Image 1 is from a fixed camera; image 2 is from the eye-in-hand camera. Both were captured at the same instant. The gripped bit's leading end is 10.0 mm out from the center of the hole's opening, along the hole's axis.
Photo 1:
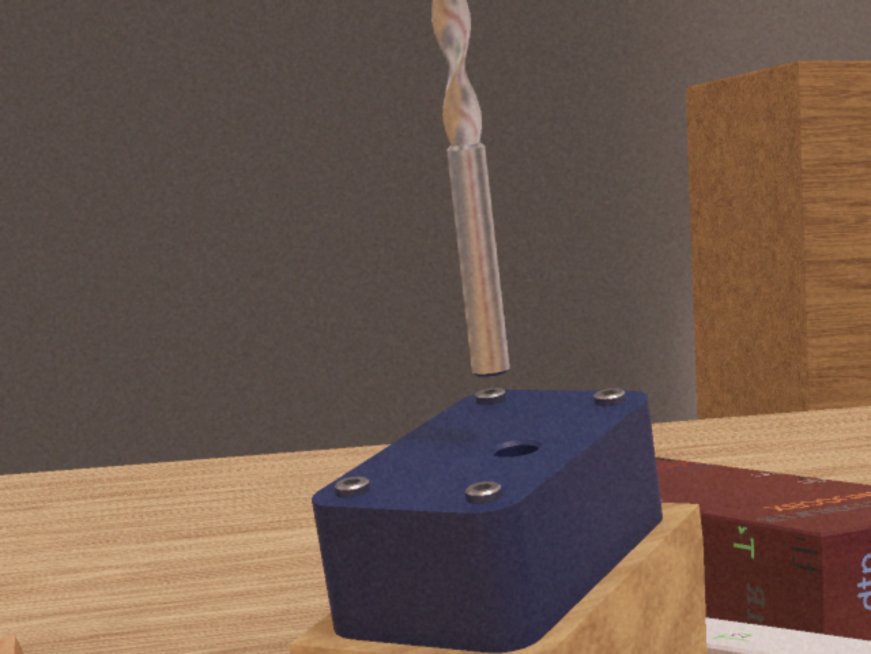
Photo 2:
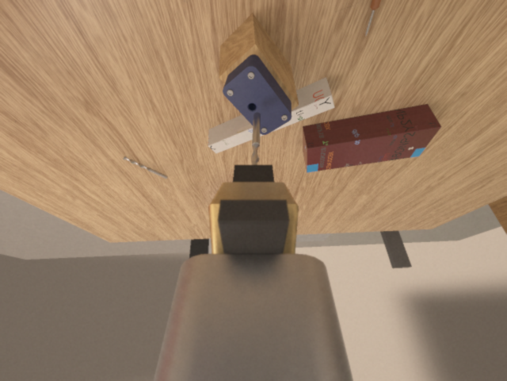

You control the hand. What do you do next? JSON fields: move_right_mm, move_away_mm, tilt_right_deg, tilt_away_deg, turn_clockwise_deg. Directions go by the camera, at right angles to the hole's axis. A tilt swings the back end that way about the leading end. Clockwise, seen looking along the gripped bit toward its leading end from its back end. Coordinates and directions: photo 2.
{"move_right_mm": -4.6, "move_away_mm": 0.9, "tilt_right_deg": -3, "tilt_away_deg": -3, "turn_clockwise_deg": 0}
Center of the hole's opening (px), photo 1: [515, 448]
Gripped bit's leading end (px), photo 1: [491, 373]
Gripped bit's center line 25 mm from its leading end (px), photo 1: [471, 195]
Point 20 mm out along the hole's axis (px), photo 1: [495, 308]
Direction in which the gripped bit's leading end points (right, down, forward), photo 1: [0.12, 0.98, 0.16]
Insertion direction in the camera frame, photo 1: [0.15, 0.96, 0.22]
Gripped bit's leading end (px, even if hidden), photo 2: [257, 115]
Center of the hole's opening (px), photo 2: [252, 107]
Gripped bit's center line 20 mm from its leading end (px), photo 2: [256, 133]
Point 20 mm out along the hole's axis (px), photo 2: [249, 123]
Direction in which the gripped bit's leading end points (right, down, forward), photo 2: [0.04, -0.82, 0.57]
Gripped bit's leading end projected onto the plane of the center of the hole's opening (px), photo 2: [258, 107]
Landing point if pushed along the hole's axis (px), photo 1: [501, 441]
